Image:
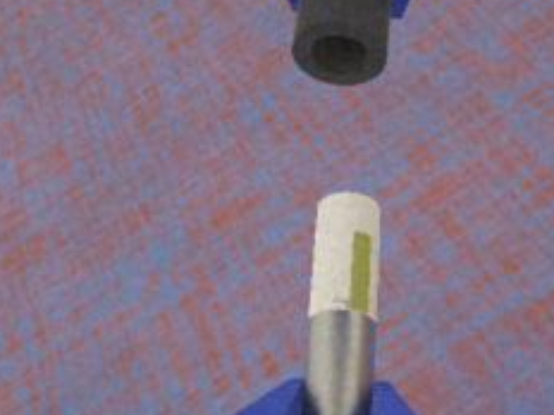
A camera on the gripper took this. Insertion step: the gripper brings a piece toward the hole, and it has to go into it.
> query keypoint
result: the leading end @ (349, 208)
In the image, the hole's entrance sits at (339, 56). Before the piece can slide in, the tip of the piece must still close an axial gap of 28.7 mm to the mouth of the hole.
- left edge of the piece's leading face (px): (319, 205)
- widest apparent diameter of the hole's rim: 61 px
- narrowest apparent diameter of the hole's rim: 40 px
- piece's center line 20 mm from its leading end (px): (342, 316)
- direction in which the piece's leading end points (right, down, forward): [0.04, -0.89, 0.46]
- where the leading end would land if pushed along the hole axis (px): (362, 69)
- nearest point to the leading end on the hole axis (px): (324, 197)

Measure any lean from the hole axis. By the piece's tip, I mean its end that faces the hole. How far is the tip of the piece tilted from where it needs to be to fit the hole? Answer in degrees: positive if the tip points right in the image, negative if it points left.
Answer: -1.7°

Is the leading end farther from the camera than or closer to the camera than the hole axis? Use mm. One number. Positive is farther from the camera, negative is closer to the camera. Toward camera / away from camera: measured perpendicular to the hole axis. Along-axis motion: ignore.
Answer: +3.0

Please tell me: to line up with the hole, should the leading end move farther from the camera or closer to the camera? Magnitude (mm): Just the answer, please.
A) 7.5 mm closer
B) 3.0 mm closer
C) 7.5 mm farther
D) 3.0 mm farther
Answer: B

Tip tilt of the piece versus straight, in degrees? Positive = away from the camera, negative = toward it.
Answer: +4.8°

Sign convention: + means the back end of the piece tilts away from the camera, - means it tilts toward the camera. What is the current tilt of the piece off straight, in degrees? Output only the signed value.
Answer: -4.8
